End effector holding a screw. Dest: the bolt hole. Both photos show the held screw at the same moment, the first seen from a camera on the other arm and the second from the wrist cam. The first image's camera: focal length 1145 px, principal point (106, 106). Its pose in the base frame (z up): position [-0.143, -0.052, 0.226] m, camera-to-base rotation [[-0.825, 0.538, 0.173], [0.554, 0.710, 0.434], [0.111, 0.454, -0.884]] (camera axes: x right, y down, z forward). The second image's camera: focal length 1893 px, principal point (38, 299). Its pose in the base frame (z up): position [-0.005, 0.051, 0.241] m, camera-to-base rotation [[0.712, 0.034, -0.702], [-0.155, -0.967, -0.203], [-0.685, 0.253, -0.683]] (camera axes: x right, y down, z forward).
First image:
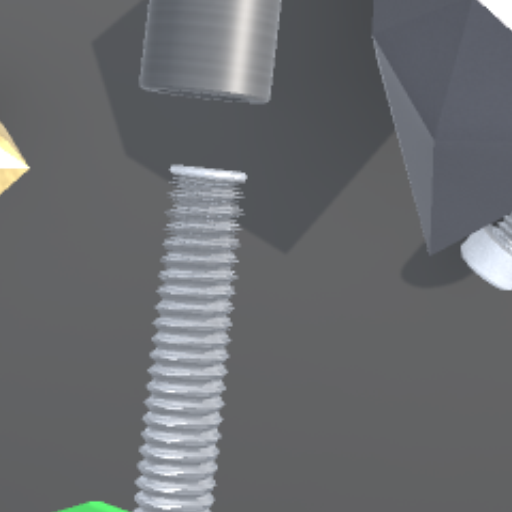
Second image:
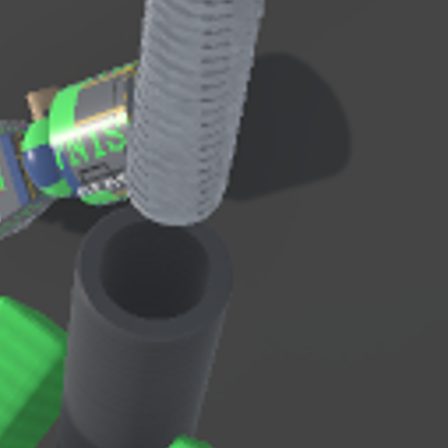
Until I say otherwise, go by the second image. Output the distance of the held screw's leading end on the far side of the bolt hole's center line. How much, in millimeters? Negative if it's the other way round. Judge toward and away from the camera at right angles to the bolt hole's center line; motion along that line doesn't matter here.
4.7
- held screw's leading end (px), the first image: (208, 168)
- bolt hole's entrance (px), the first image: (203, 95)
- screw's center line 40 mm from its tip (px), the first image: (174, 490)
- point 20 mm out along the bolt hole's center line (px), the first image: (184, 260)
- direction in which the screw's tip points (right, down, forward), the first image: [0.11, -0.99, 0.03]
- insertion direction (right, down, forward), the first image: [0.12, -0.99, 0.03]
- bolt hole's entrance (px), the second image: (154, 269)
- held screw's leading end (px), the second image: (174, 184)
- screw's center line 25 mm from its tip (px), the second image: (199, 30)
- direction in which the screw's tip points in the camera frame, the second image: [-0.02, 0.47, 0.88]
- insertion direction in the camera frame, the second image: [-0.03, 0.47, 0.88]
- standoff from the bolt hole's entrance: 8.8 mm
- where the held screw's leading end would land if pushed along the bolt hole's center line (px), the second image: (166, 230)
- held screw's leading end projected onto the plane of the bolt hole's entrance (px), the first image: (216, 99)
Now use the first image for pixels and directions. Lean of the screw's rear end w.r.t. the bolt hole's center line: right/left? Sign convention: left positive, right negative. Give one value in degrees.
-1
